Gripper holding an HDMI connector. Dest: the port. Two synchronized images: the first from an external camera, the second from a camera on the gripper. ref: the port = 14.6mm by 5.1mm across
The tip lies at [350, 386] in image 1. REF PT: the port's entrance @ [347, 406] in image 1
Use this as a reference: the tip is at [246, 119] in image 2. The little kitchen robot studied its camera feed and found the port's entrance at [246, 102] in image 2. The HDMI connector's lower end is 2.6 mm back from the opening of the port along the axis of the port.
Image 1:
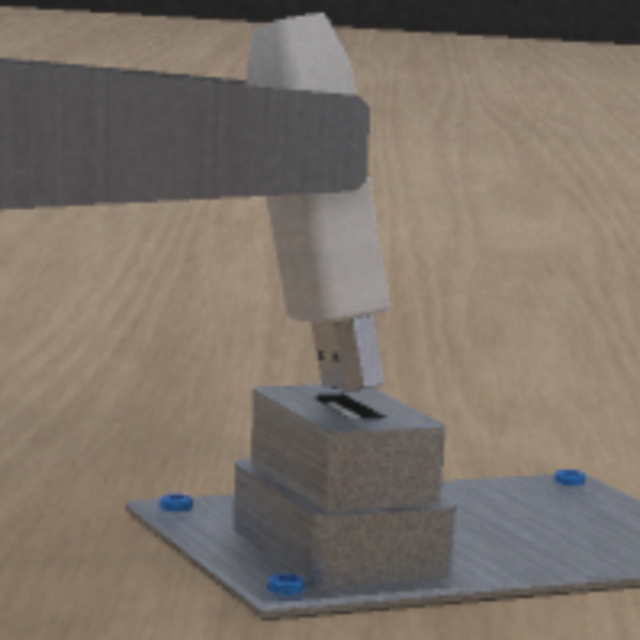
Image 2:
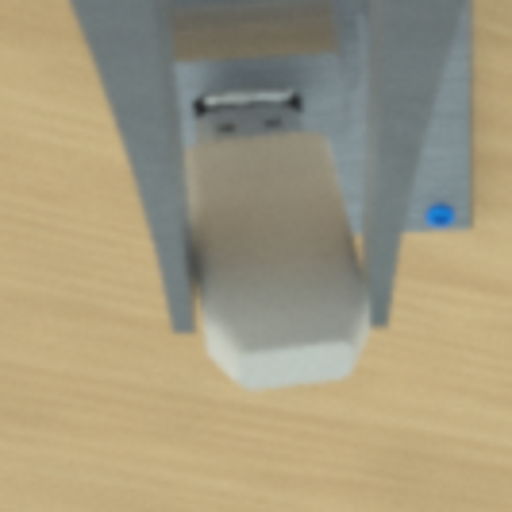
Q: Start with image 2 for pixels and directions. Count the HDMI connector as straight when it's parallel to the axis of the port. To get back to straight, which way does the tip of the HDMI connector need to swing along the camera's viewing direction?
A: Toward the camera

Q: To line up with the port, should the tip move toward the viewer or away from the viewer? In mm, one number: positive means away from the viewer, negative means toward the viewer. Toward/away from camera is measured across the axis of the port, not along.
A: -0.3

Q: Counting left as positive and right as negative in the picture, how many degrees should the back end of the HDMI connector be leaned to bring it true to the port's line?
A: 9°
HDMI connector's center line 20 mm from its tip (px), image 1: [323, 227]
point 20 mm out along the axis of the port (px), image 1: [355, 248]
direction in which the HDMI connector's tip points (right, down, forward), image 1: [0.16, 0.95, 0.27]
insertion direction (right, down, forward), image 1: [-0.06, 0.93, 0.37]
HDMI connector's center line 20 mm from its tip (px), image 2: [266, 219]
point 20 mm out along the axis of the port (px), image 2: [241, 222]
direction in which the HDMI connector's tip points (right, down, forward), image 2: [-0.14, -0.76, 0.64]
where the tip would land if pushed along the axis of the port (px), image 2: [246, 104]
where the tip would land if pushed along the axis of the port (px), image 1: [349, 406]

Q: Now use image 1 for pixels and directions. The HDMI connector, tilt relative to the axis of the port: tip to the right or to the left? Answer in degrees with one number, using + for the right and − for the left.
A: 13

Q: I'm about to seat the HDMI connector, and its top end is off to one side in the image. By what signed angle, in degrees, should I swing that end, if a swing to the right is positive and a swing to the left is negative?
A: 13°
